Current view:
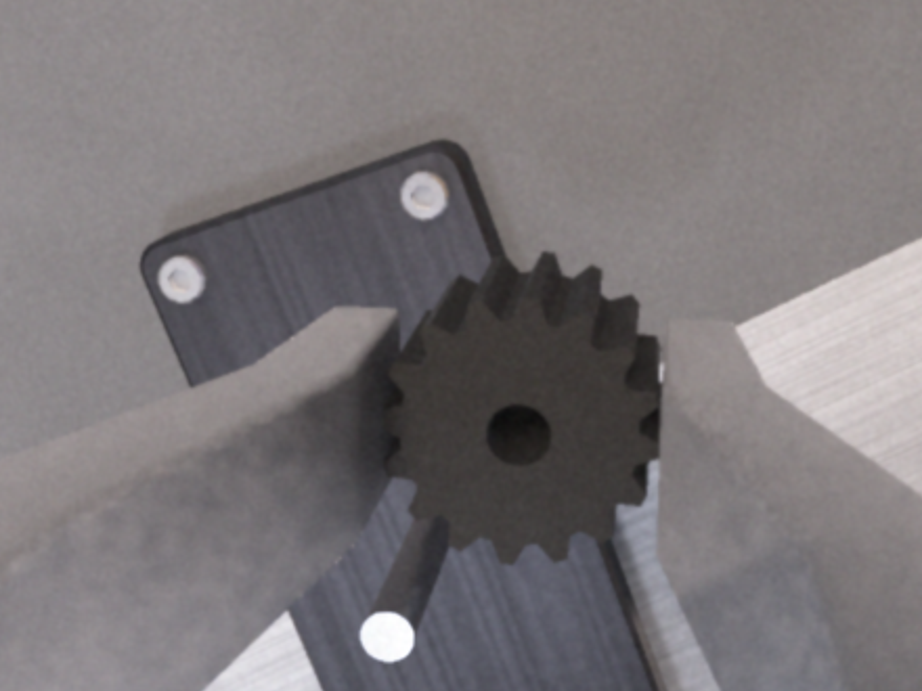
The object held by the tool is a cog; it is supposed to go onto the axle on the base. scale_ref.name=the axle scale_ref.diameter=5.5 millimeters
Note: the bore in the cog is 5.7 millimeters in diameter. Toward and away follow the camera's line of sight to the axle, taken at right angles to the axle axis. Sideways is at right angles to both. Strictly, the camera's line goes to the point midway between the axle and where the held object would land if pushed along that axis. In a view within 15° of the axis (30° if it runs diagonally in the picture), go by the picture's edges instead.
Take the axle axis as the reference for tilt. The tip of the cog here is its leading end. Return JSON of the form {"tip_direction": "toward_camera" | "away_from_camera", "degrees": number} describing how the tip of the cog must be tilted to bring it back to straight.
{"tip_direction": "away_from_camera", "degrees": 2}
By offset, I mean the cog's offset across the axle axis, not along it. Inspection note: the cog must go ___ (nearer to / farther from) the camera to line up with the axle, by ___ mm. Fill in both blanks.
Farther from, 33.8 mm
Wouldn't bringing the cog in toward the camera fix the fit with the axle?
No
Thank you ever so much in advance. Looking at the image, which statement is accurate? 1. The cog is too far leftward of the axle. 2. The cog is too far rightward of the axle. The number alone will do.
2
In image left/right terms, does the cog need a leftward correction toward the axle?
Yes
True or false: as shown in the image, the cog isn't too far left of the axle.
True
